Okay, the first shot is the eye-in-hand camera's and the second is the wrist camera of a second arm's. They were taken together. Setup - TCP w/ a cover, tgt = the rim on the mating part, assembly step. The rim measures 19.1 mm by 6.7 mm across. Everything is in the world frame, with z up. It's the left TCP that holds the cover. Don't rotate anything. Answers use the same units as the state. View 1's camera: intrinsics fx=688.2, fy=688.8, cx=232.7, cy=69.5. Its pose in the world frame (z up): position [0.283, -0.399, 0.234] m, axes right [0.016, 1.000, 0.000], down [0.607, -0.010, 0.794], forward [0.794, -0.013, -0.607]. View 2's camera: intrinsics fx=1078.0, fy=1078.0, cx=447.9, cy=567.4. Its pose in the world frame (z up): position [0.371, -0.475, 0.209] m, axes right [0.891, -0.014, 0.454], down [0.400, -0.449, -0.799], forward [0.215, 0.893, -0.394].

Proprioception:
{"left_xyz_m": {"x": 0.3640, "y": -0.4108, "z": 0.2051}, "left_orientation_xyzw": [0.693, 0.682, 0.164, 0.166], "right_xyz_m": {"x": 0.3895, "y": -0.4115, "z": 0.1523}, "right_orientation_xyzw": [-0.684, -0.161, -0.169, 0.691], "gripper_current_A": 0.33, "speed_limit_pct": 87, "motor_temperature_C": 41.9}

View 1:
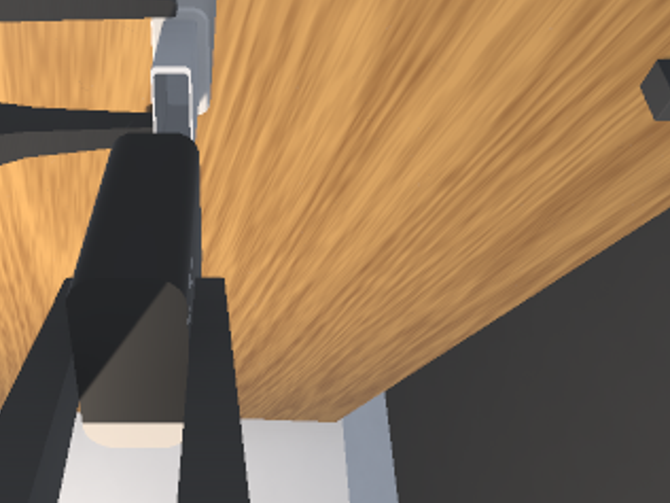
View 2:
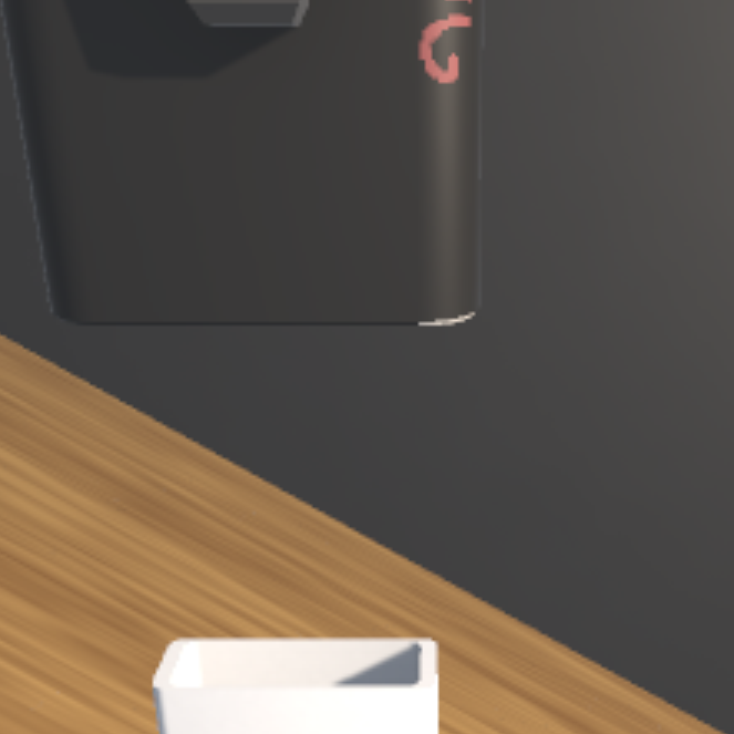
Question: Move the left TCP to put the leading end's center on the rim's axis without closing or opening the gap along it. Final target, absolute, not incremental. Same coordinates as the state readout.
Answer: {"x": 0.3640, "y": -0.4108, "z": 0.2051}

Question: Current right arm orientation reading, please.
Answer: [-0.684, -0.161, -0.169, 0.691]
